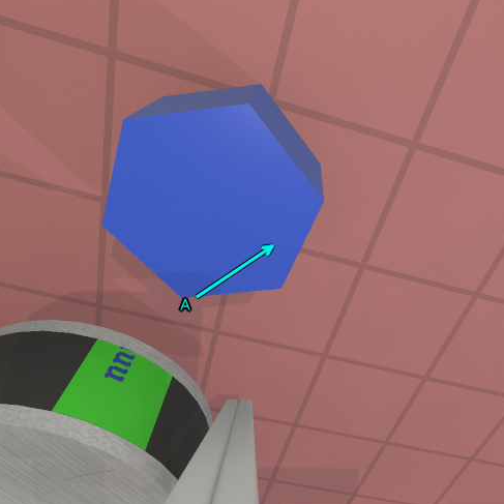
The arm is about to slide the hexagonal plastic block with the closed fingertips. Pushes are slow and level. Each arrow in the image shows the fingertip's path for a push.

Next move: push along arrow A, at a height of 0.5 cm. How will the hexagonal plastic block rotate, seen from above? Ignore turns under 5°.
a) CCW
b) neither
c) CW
a
